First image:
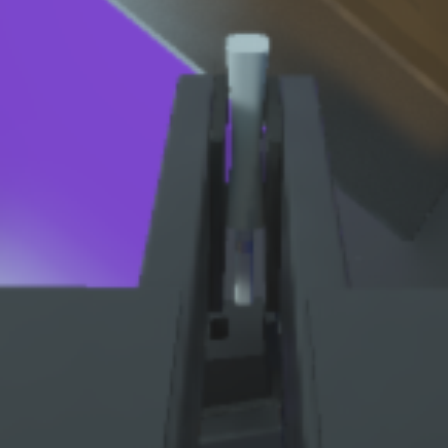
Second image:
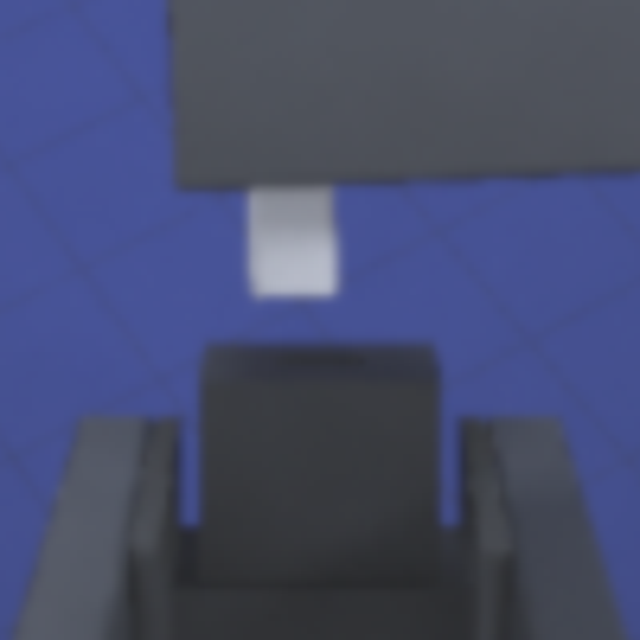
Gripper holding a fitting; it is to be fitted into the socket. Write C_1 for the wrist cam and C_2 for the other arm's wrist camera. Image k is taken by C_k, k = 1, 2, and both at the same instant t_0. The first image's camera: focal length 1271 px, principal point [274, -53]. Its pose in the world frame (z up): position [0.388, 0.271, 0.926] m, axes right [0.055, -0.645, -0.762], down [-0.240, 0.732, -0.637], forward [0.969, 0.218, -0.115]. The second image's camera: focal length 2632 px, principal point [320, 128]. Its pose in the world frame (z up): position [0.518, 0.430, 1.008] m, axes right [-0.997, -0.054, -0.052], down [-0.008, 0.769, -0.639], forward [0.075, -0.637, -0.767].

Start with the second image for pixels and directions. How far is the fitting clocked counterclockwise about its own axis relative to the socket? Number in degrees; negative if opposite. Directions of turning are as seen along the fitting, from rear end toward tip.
0
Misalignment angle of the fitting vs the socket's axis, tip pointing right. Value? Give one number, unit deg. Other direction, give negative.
2
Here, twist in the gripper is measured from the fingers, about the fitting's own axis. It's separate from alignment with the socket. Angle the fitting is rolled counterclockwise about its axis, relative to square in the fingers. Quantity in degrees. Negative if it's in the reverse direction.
0
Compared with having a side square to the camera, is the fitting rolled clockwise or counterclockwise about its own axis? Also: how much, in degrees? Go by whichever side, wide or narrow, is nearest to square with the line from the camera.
Hard to tell from this view: probably between 9° clockwise and 26° counterclockwise. A closer look or another angle would help.
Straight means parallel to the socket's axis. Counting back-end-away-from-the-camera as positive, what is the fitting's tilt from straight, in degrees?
6 degrees
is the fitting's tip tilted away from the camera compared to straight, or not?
no
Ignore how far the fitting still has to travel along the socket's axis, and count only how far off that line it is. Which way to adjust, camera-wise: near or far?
Near.
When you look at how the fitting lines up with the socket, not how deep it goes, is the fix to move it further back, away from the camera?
No
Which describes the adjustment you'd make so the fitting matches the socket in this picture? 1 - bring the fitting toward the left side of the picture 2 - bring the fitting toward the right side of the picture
2
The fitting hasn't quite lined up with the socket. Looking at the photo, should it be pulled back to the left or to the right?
It should be pulled back to the right.
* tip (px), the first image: [244, 295]
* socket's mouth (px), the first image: [219, 328]
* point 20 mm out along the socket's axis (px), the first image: [201, 178]
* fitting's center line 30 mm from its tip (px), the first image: [247, 62]
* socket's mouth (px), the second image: [319, 360]
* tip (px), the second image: [294, 293]
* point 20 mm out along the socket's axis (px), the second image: [319, 12]
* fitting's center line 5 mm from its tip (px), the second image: [291, 208]
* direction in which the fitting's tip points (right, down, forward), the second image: [0.04, 1.00, -0.01]
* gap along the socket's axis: 3.3 mm
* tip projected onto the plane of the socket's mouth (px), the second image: [294, 349]
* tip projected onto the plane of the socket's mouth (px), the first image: [247, 319]
